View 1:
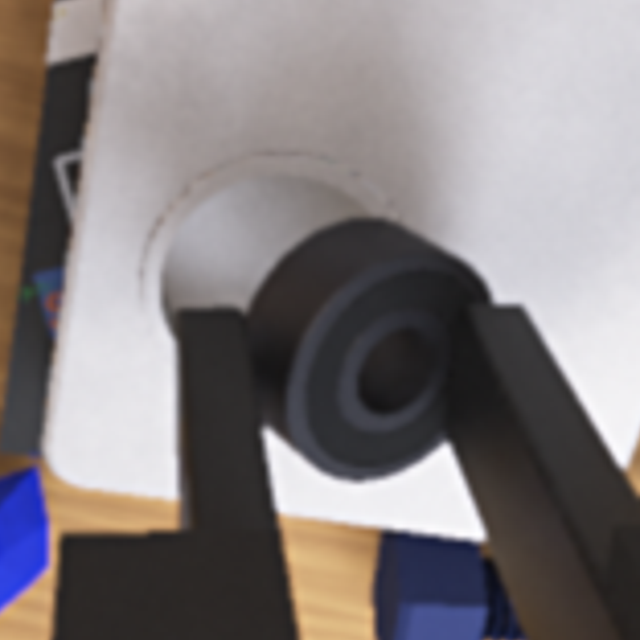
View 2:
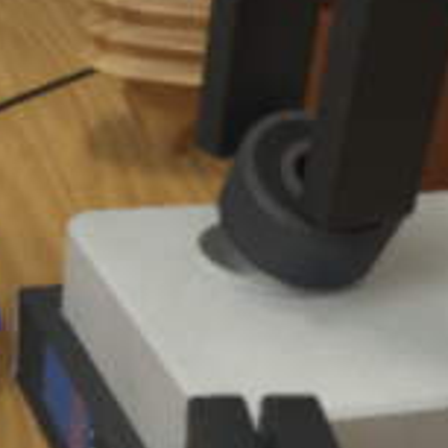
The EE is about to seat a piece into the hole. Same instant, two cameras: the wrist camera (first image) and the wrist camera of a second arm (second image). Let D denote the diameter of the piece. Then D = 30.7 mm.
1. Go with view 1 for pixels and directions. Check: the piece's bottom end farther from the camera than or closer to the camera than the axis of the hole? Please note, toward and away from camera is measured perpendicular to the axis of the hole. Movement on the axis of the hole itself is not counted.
farther
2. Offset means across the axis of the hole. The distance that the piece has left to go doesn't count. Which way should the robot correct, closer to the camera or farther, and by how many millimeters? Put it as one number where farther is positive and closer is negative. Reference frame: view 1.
-4.5 mm
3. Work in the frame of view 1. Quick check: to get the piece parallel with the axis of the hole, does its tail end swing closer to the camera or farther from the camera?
closer
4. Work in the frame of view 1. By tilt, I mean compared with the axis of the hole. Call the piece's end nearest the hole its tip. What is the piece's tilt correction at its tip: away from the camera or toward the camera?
The tip needs 9° away from the camera.
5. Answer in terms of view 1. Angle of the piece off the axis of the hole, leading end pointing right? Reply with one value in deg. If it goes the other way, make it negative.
-25
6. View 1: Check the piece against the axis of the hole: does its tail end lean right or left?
right
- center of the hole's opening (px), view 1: [277, 289]
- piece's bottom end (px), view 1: [341, 332]
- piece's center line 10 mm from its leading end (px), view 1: [386, 364]
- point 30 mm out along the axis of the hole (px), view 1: [301, 393]
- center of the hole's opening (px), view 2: [279, 249]
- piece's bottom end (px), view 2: [298, 223]
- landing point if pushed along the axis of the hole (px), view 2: [291, 267]
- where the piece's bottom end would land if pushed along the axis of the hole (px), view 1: [332, 306]
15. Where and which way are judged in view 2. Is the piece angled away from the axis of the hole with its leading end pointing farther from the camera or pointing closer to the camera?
farther
